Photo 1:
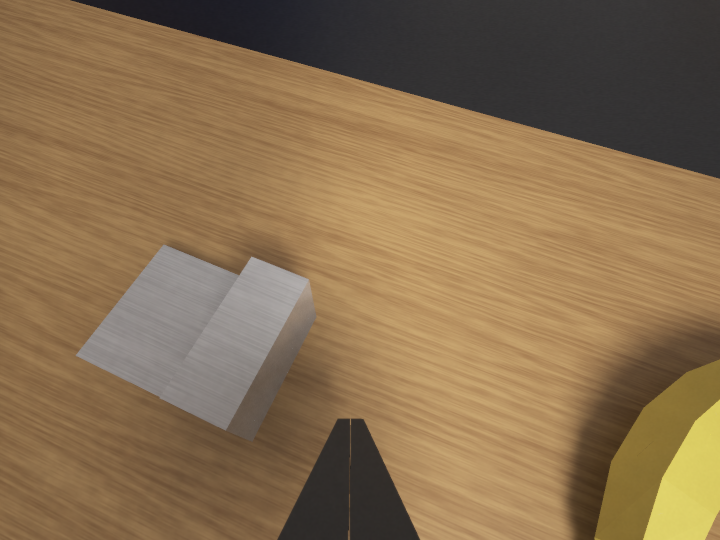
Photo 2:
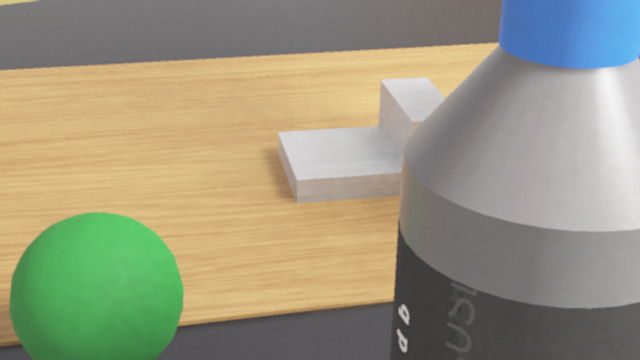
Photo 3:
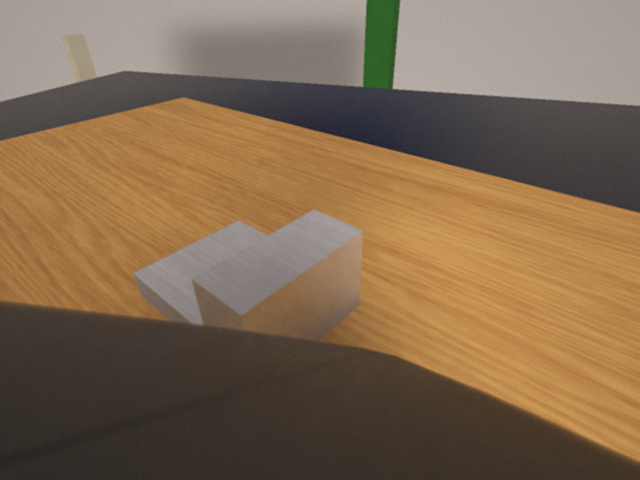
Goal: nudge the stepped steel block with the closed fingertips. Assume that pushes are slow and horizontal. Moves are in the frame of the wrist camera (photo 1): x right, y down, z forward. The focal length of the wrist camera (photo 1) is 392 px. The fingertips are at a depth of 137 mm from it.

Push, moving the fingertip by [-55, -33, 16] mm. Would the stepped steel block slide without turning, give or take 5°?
Yes

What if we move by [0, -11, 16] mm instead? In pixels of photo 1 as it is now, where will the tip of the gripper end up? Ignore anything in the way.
[351, 383]

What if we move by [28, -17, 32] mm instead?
[417, 357]

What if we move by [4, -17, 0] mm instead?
[360, 379]
